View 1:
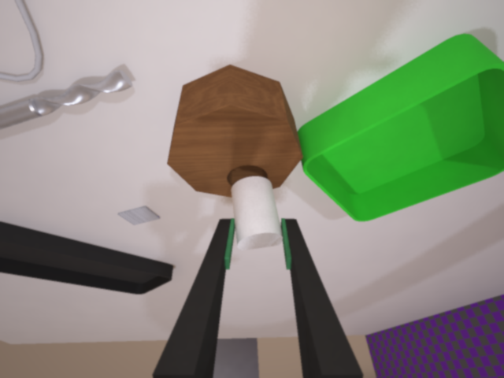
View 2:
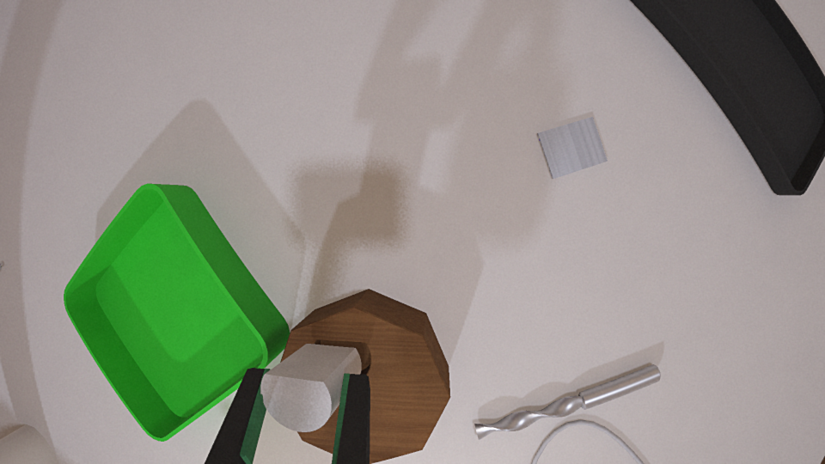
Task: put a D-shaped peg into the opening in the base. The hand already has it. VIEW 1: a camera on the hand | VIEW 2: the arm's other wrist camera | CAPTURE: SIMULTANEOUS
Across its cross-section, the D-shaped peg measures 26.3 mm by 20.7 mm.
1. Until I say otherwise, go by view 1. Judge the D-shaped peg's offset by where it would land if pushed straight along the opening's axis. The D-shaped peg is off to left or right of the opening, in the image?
Right
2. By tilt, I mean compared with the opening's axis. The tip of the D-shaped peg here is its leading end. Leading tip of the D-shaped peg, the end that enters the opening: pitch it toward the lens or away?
Away
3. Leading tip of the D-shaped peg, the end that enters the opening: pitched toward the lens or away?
Toward the lens
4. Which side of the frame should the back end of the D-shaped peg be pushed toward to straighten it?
Left
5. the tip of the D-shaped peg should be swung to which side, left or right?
right
